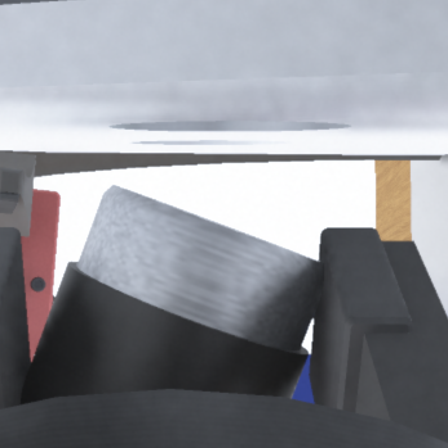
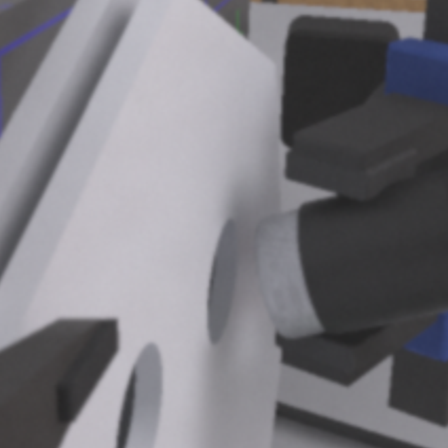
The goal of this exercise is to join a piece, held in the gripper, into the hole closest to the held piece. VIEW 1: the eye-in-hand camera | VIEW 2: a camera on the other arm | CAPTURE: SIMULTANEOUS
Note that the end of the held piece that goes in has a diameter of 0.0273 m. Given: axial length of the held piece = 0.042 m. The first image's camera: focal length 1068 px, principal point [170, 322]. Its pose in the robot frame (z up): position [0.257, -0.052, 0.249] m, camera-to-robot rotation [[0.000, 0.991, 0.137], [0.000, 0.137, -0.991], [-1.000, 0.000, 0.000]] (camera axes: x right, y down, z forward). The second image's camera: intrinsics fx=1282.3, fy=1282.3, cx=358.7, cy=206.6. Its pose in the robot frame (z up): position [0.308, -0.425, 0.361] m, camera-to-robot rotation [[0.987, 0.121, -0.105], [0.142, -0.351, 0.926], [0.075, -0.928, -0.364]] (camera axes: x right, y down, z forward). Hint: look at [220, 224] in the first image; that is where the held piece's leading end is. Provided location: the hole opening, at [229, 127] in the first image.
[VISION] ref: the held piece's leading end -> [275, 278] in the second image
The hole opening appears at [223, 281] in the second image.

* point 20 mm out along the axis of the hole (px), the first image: [228, 299]
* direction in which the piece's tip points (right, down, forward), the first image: [0.35, -0.93, -0.11]
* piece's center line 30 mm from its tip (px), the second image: [407, 249]
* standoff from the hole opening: 11.0 mm
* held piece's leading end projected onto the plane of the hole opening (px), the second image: [226, 271]
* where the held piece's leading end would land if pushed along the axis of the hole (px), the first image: [220, 125]

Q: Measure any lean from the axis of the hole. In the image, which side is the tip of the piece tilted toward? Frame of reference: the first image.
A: Right

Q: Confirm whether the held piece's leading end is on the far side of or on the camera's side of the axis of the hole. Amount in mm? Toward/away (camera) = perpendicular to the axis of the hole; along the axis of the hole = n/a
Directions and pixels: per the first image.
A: camera's side, 2.8 mm

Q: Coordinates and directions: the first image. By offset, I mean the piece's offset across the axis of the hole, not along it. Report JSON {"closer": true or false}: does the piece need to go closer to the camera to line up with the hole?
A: {"closer": false}

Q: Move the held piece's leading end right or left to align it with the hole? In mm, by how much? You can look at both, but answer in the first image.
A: right, 1.0 mm

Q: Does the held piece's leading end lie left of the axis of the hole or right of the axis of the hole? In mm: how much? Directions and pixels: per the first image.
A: left, 1.0 mm

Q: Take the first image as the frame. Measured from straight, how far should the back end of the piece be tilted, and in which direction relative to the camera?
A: 2°, away from the camera

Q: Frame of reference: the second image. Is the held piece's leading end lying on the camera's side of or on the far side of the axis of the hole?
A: far side

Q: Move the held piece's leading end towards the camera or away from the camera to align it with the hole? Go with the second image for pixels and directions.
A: towards

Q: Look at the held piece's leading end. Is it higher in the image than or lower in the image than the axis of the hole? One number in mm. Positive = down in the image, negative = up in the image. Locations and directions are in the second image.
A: -2.2

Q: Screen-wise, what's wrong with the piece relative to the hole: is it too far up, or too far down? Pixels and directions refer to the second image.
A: It's too far up on the screen.
